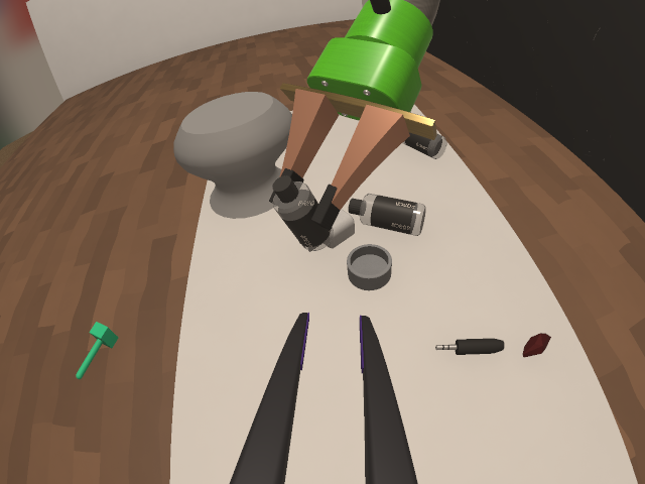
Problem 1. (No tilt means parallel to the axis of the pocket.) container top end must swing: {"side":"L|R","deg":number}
{"side":"R","deg":15}

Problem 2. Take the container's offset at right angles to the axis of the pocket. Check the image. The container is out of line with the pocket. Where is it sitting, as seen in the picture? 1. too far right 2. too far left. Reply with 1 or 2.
2

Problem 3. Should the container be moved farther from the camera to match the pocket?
No

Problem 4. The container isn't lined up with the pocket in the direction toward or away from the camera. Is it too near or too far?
Too far

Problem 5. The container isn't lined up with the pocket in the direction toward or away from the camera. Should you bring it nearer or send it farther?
Nearer

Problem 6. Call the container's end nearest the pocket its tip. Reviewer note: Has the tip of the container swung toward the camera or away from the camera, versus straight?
The tip has swung 9° away from the camera.

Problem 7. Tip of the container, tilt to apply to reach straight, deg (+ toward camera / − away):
9°

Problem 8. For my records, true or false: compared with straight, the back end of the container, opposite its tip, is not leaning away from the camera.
True
